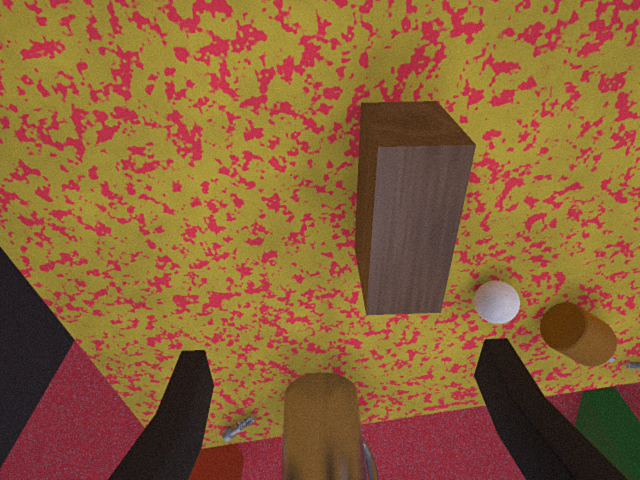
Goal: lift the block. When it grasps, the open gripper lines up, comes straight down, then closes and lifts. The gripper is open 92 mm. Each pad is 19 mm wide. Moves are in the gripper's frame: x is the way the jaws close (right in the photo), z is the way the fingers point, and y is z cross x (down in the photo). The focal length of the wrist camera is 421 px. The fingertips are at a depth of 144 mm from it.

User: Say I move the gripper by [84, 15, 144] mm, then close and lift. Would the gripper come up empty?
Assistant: Yes.

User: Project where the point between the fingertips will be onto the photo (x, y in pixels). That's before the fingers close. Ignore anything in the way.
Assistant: [455, 192]

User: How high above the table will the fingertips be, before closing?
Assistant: 19 mm
